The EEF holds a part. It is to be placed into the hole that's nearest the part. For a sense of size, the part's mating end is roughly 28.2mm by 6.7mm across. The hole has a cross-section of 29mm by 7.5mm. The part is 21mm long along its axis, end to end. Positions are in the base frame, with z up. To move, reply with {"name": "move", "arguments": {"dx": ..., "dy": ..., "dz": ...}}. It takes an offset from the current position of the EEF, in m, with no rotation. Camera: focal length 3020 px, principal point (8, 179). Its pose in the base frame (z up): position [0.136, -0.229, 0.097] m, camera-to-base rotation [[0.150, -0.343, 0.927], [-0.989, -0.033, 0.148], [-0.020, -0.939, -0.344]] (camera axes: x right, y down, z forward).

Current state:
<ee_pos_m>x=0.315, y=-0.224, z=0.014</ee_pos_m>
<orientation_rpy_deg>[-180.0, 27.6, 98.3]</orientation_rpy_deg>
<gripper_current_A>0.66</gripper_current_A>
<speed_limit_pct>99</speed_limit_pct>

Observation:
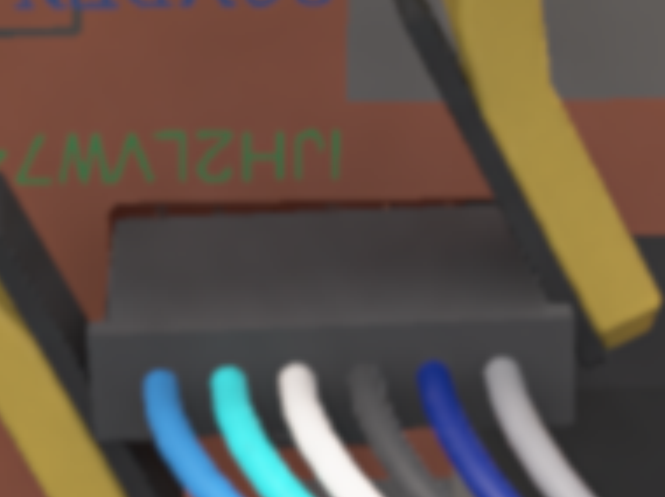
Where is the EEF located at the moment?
x=0.315, y=-0.224, z=0.014
